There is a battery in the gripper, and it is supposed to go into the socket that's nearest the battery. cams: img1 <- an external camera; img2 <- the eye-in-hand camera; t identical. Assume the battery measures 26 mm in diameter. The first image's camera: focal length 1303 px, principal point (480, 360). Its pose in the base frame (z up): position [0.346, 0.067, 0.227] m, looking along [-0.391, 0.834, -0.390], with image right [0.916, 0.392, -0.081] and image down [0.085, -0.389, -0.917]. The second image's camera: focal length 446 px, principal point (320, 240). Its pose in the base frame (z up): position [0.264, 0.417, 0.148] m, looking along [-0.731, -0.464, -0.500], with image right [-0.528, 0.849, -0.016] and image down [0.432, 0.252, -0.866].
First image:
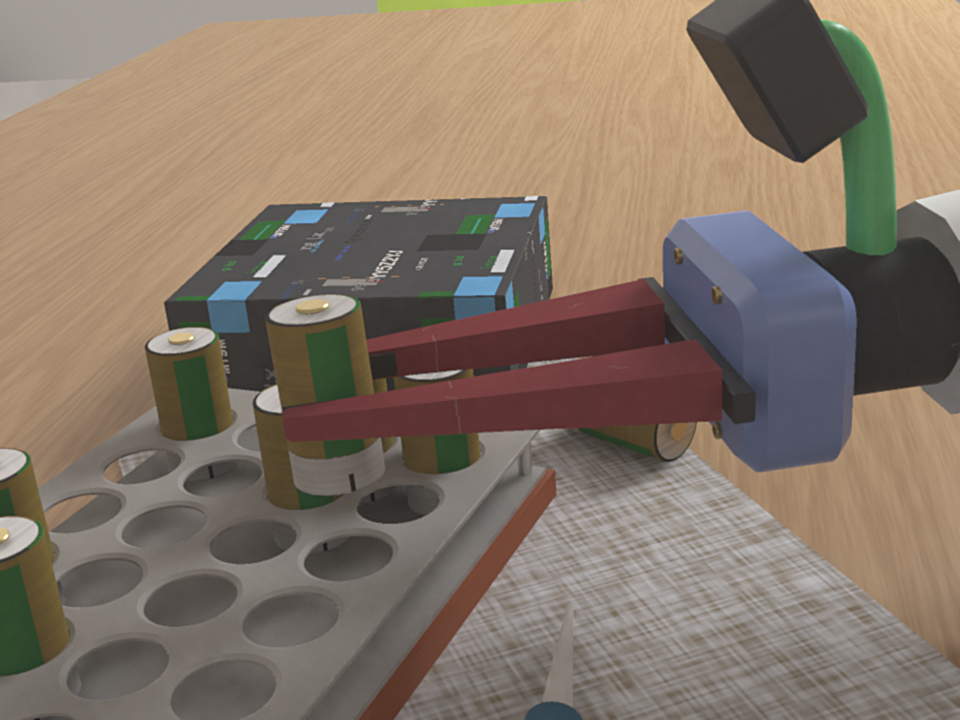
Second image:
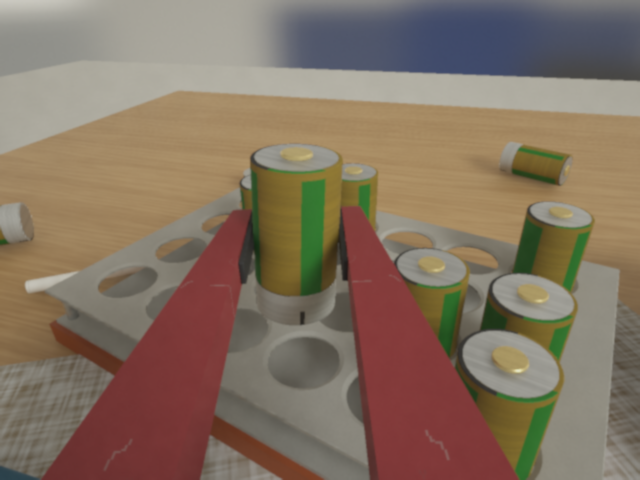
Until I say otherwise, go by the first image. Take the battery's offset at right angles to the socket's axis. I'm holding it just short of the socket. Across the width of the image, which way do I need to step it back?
To the left.
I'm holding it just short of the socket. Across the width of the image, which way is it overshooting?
To the right.
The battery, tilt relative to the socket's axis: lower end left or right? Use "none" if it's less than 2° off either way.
none
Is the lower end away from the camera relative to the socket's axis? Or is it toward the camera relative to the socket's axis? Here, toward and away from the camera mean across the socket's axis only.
toward
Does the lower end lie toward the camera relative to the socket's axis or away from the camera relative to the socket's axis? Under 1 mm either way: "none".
toward
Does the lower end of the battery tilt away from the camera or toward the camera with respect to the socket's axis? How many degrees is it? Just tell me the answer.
toward, 2.7°
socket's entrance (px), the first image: (347, 553)
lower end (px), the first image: (339, 475)
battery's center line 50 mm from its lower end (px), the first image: (312, 309)
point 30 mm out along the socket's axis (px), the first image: (335, 463)
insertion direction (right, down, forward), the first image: [0.08, 0.92, 0.39]
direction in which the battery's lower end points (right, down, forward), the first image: [0.11, 0.93, 0.35]
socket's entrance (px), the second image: (303, 358)
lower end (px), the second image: (295, 301)
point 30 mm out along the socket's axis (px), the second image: (300, 291)
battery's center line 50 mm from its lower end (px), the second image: (296, 156)
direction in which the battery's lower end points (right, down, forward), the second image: [-0.03, 0.88, 0.48]
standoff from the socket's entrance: 26.8 mm
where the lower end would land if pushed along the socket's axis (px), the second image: (299, 359)
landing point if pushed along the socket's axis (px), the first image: (351, 556)
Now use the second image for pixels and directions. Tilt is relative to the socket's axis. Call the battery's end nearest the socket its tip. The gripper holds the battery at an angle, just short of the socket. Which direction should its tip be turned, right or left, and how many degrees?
Right, 2.8 degrees
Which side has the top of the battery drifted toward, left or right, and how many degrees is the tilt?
Right, 2.8°
